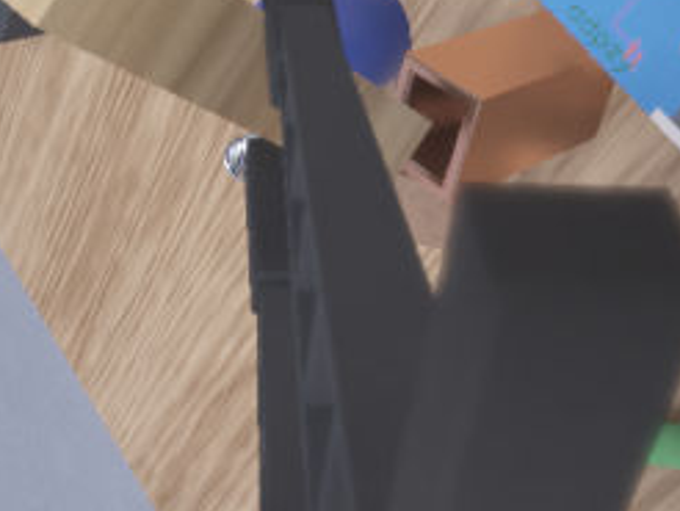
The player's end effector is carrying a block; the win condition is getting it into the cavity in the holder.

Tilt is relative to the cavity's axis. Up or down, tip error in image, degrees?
Down 23°
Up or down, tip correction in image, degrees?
Up 23°
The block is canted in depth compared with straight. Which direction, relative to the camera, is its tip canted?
Away from the camera
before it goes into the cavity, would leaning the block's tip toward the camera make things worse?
no
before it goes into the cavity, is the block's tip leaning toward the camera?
no
